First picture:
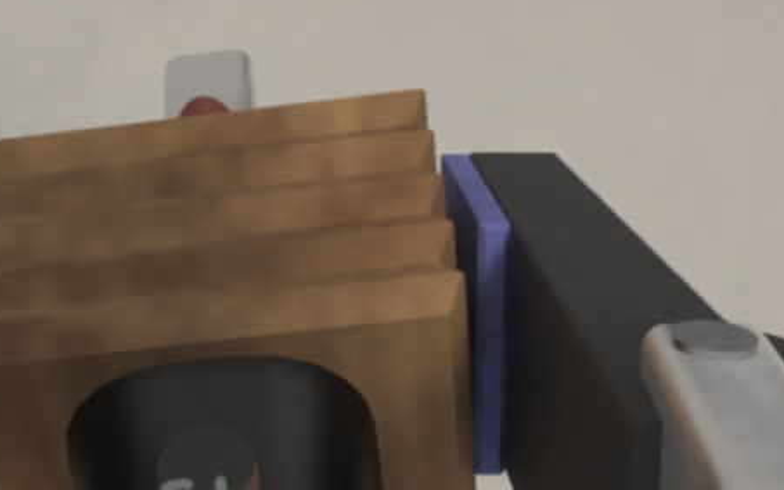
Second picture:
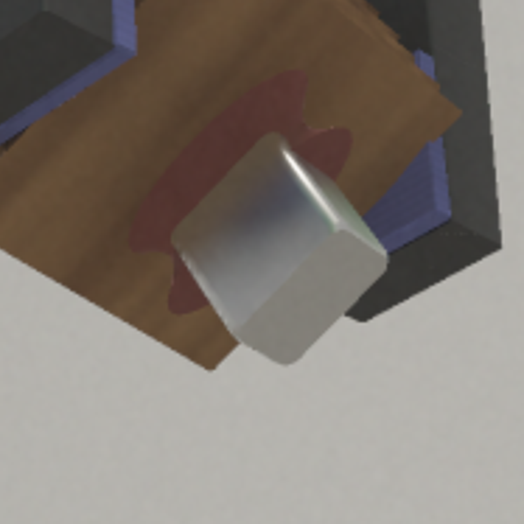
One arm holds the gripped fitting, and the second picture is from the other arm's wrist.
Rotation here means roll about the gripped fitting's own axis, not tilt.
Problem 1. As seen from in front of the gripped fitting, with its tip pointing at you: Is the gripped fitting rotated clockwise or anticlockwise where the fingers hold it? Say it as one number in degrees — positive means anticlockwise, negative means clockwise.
-7.6
